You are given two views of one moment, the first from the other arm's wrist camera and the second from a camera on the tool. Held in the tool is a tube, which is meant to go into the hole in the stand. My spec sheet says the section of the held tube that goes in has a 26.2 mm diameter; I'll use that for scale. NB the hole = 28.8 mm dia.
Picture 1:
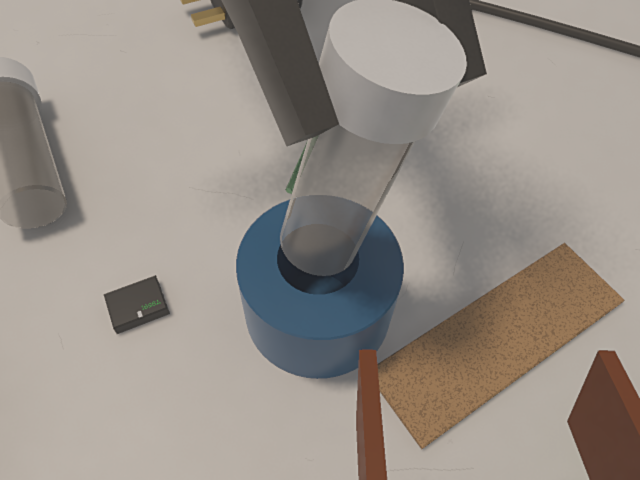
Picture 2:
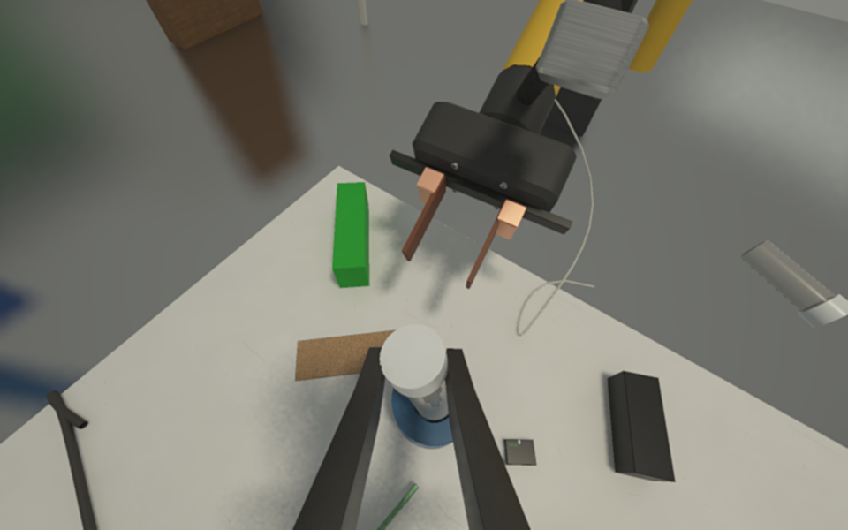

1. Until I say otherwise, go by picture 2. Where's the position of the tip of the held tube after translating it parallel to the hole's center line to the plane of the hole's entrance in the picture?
(433, 401)

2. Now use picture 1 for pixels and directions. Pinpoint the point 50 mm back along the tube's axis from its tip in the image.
(358, 142)

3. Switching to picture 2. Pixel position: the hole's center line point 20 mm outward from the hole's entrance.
(435, 394)

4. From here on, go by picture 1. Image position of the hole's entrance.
(318, 257)

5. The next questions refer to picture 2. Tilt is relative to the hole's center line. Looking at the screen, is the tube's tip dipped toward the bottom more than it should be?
Yes

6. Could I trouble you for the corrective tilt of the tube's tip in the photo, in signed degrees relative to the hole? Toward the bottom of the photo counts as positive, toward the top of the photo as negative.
-4°

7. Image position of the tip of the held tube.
(434, 399)

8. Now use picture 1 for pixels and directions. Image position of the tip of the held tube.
(317, 243)

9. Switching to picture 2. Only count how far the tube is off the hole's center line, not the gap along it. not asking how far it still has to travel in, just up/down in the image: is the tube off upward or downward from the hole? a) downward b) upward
a

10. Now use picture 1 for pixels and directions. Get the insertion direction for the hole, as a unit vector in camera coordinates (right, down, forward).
[-0.02, 0.54, 0.84]

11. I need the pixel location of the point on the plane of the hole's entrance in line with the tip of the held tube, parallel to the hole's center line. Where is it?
(317, 256)

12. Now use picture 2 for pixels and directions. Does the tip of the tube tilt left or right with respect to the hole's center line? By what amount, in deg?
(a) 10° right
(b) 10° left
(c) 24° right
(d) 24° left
a

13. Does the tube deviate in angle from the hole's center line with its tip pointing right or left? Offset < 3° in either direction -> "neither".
Right

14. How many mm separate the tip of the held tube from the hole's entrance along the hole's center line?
9 mm

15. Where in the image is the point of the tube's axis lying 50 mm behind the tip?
(422, 375)

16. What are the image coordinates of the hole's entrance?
(433, 400)
